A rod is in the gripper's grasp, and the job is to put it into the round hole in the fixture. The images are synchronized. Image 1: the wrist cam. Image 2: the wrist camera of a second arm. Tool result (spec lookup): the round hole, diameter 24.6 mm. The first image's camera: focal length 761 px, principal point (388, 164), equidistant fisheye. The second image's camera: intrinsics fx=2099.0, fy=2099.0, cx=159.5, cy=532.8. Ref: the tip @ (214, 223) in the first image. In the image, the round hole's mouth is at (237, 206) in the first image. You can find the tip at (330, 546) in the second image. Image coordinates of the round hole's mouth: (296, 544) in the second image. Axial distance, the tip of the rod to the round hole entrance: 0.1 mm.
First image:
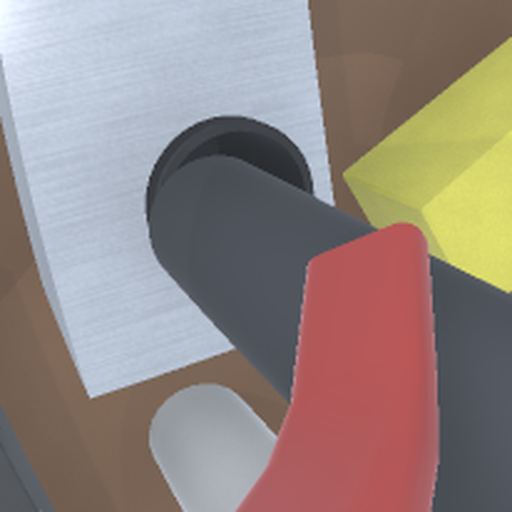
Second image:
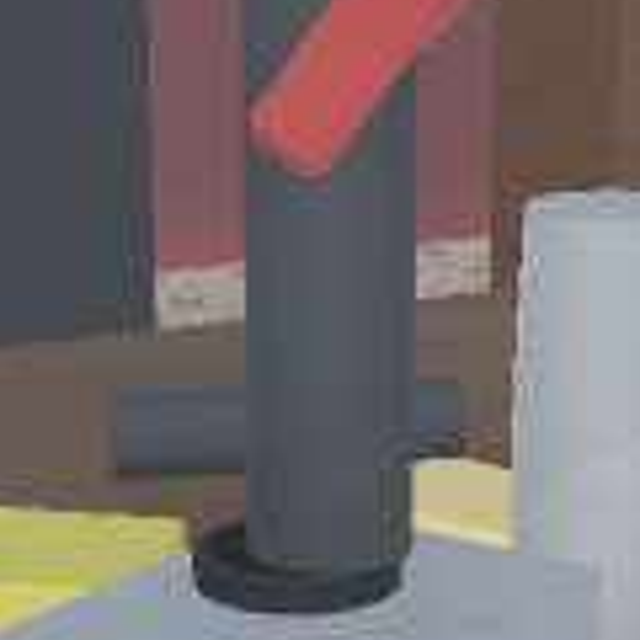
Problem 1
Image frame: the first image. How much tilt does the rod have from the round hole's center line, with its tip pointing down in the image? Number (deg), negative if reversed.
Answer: 0
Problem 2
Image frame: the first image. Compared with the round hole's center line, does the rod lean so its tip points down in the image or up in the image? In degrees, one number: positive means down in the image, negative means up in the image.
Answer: 0
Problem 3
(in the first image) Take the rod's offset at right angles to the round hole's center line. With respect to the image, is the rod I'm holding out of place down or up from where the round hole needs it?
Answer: down
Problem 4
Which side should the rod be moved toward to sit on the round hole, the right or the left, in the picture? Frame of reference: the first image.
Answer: right
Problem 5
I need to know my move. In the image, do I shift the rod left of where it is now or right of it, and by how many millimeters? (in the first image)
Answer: Right of it, 4 mm
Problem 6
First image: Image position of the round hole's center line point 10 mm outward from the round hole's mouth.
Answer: (262, 222)
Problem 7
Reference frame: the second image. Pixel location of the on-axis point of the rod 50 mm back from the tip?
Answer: (329, 172)
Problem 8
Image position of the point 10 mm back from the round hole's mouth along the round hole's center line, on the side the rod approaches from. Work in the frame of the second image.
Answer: (296, 473)
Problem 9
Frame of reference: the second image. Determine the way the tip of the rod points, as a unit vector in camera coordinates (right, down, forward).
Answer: [0.03, 0.95, 0.32]
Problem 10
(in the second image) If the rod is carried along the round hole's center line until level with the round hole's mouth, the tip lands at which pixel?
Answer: (330, 547)
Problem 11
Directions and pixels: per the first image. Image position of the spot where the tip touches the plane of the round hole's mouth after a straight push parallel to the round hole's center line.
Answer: (214, 223)
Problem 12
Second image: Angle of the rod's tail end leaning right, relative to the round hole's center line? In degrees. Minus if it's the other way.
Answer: 0
